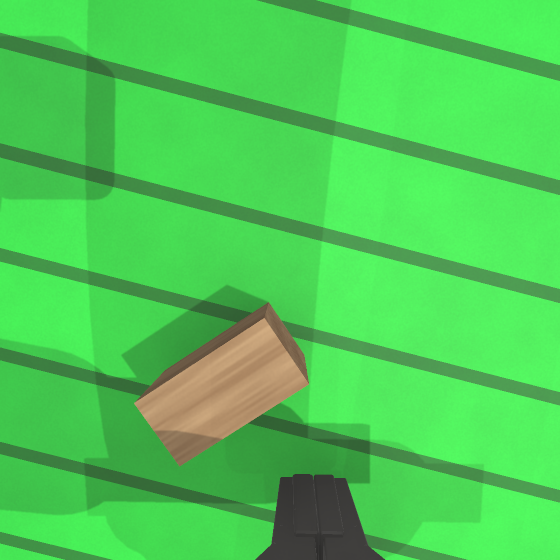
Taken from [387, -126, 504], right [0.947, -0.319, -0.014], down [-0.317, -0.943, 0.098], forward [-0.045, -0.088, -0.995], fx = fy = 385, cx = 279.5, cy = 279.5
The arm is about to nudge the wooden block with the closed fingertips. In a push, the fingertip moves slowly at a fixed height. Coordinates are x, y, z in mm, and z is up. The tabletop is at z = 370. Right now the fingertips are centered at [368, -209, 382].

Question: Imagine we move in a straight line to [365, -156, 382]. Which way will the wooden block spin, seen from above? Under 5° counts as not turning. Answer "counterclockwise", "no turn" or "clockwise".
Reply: counterclockwise
